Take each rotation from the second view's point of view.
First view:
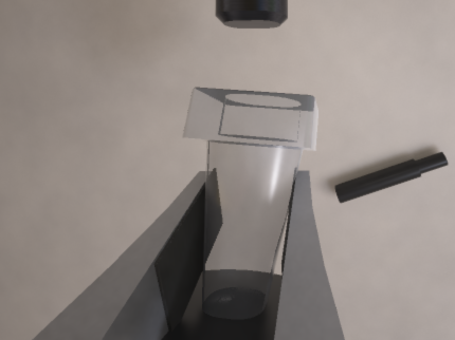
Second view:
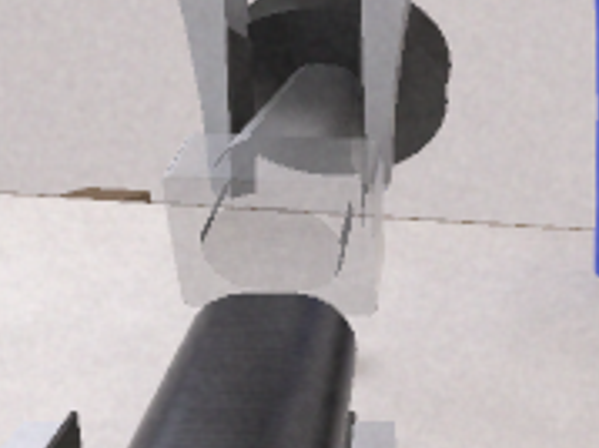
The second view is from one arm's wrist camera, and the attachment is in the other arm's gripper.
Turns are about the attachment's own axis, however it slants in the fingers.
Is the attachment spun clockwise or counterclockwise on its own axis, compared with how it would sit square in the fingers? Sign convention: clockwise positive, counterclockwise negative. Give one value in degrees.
2
